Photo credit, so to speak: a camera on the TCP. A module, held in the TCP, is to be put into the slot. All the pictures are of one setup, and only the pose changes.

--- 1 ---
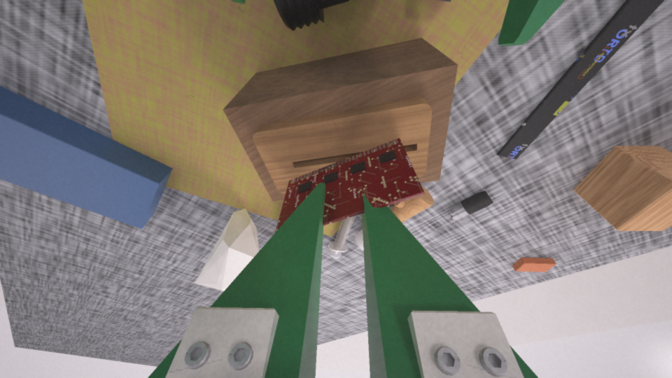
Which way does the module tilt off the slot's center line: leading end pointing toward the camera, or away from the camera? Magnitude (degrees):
Away, 3.4°
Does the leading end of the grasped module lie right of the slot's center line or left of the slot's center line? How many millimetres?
Left, 6.1 mm
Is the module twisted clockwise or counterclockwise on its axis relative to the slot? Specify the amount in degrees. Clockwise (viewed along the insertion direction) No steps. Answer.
Counterclockwise, 13.8°
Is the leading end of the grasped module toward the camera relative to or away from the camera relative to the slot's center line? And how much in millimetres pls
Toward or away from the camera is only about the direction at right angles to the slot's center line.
Away, 2.0 mm

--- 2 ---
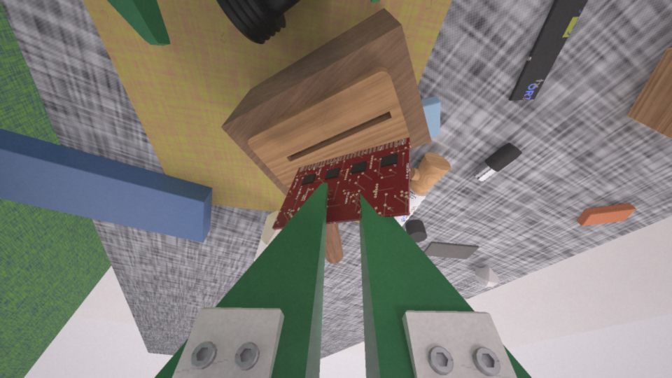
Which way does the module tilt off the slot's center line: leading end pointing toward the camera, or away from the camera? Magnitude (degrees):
Toward, 6.4°
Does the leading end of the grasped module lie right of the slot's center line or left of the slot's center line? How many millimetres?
Right, 6.8 mm
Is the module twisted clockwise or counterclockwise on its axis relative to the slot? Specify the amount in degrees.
Counterclockwise, 0.9°
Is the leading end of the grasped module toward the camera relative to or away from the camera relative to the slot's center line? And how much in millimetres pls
Toward, 0.7 mm

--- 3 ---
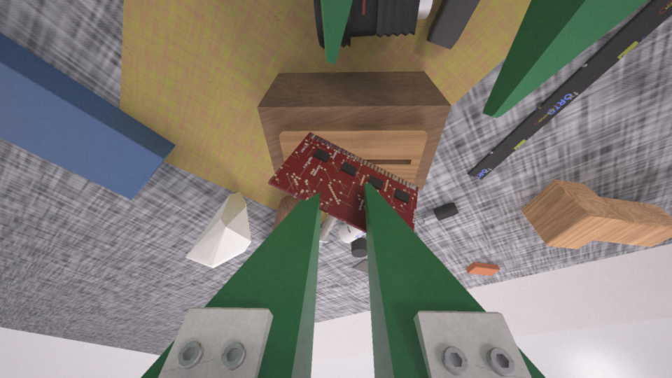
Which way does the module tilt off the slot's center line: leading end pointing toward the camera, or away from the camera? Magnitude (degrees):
Away, 3.5°
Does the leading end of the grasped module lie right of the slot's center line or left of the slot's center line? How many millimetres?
Right, 2.7 mm
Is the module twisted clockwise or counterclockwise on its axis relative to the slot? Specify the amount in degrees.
Clockwise, 20.7°
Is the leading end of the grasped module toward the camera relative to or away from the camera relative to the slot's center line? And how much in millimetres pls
Toward, 16.1 mm

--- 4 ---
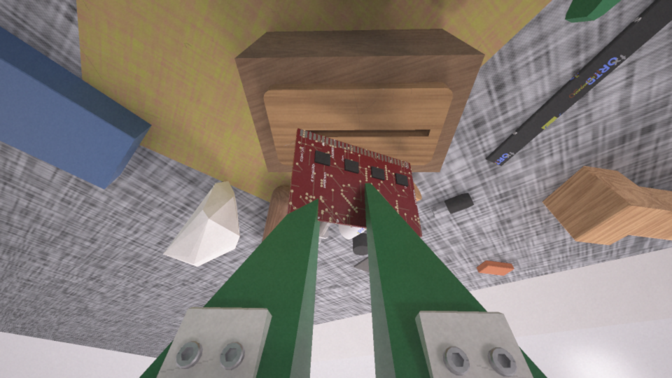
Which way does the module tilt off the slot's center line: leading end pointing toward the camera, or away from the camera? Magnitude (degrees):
Toward, 18.1°
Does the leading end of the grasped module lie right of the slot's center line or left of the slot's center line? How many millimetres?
Left, 3.6 mm
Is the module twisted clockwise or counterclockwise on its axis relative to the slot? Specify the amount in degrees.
Clockwise, 26.1°
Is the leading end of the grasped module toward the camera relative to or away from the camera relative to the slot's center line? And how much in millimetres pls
Away, 2.9 mm

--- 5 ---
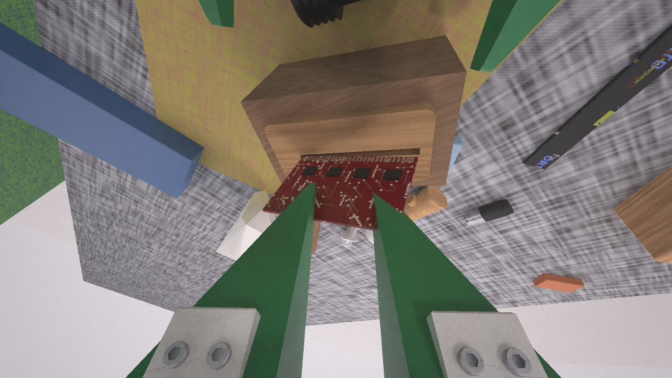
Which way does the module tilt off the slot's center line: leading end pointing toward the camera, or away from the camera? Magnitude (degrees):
Toward, 4.4°
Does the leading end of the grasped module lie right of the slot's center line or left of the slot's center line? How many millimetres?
Left, 0.9 mm
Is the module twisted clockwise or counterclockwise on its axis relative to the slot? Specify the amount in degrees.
Counterclockwise, 5.6°
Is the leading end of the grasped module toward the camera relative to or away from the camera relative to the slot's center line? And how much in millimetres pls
Toward, 3.3 mm

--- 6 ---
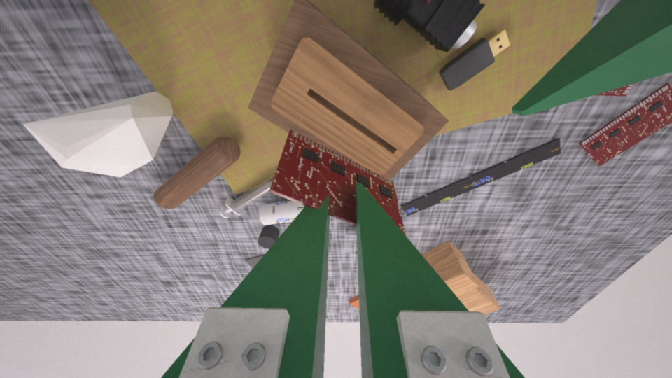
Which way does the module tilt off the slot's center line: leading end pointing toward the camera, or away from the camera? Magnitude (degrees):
Toward, 7.7°
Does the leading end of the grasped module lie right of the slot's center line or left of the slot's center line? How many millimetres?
Left, 6.5 mm
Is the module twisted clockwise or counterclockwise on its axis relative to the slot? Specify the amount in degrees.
Counterclockwise, 3.1°
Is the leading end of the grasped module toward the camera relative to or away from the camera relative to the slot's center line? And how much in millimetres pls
Away, 7.0 mm

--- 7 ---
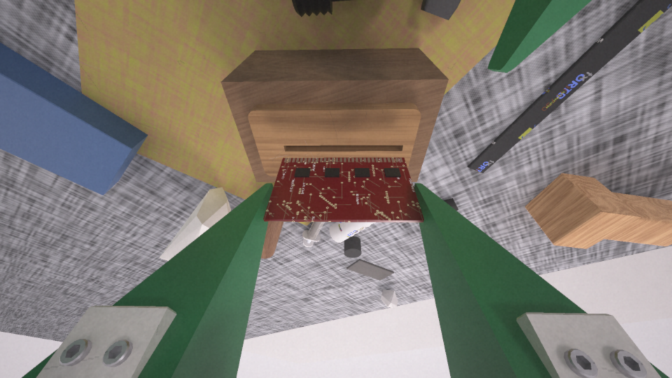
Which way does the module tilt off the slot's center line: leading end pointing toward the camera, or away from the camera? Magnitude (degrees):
0.0°
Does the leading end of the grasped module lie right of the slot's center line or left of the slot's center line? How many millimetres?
0.0 mm
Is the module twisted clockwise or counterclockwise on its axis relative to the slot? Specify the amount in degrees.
0.0°
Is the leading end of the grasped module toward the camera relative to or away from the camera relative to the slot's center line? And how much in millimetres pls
0.0 mm

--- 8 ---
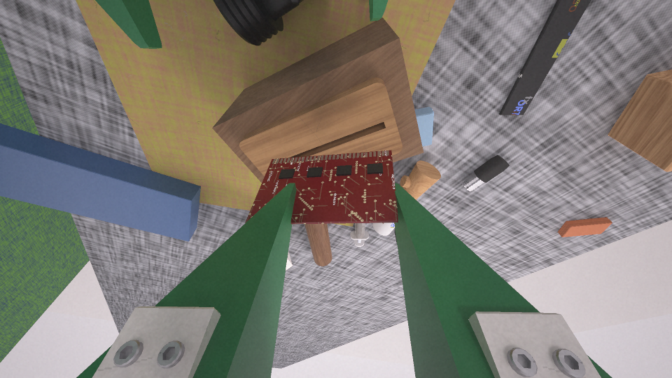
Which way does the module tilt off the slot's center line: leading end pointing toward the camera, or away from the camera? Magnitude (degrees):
Toward, 5.4°
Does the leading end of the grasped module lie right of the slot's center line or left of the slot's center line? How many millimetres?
Right, 0.7 mm
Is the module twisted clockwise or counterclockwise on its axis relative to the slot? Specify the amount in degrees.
Clockwise, 14.3°
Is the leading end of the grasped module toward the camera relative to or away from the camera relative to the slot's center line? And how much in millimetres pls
Toward, 2.6 mm
